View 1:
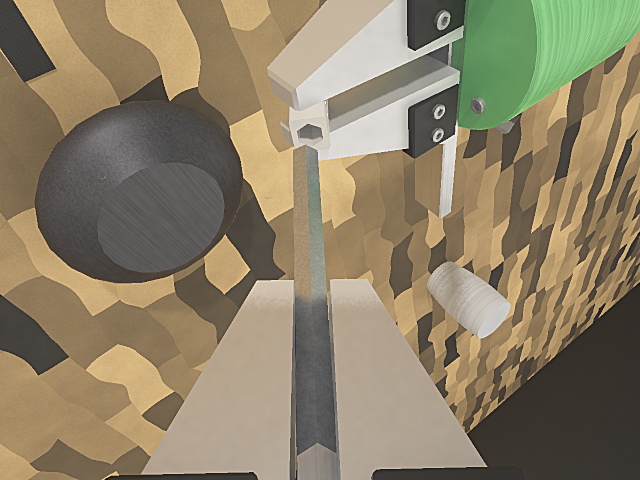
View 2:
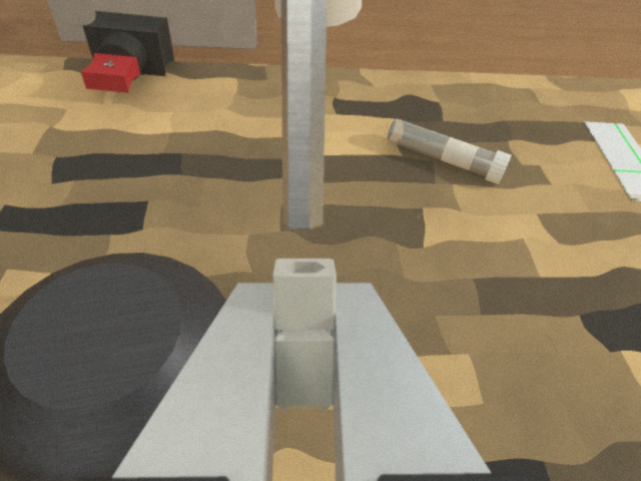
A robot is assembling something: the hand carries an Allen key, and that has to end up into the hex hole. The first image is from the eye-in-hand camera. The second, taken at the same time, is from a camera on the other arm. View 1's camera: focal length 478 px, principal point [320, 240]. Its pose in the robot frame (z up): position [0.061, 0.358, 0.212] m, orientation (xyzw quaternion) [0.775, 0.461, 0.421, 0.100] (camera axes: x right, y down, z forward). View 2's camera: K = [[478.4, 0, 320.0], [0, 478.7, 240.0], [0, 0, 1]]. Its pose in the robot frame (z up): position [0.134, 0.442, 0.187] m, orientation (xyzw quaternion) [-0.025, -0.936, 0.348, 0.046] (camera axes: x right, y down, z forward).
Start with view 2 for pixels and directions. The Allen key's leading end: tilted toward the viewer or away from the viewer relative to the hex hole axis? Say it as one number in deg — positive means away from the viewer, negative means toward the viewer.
1
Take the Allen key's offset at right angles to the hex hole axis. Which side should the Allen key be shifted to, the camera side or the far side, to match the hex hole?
The camera side, 1.3 mm.
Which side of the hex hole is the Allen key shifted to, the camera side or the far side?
The far side, 1.3 mm.
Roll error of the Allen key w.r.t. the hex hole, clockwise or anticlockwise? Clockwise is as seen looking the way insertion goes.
clockwise
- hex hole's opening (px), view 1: [310, 135]
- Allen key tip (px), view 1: [305, 154]
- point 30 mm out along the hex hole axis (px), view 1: [311, 230]
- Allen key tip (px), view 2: [302, 225]
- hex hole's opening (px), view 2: [304, 267]
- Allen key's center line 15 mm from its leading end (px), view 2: [303, 126]
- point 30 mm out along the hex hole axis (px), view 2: [305, 64]
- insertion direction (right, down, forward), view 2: [-0.01, 0.96, 0.27]
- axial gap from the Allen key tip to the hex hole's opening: 6.4 mm
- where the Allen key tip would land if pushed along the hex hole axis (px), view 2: [302, 264]
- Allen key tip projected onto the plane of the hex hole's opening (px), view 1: [305, 137]
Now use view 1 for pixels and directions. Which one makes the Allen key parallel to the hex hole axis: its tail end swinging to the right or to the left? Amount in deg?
left, 1°
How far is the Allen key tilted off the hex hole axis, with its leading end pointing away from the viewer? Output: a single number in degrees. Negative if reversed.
0
